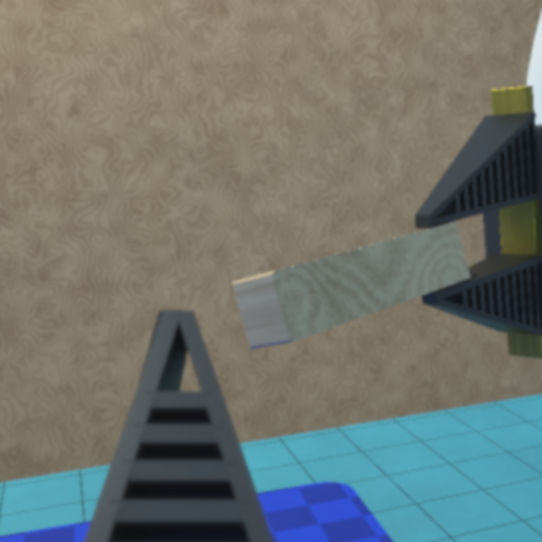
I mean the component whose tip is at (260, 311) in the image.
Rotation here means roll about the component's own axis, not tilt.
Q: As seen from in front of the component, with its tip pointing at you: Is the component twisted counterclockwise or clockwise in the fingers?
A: Counterclockwise
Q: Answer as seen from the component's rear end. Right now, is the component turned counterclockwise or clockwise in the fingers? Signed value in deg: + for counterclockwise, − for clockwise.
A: -13
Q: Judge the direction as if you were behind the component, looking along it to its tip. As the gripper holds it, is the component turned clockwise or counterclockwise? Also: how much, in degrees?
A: Clockwise, 13 degrees
